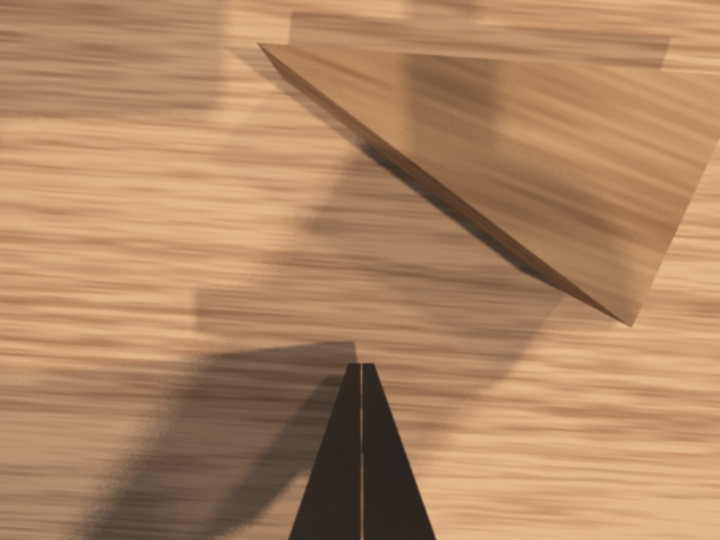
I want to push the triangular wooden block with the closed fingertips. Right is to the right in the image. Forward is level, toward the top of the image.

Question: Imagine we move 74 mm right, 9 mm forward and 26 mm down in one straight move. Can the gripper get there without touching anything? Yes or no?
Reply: No

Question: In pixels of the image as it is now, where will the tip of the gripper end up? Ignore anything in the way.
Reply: [640, 317]

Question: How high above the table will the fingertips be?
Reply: -19 mm
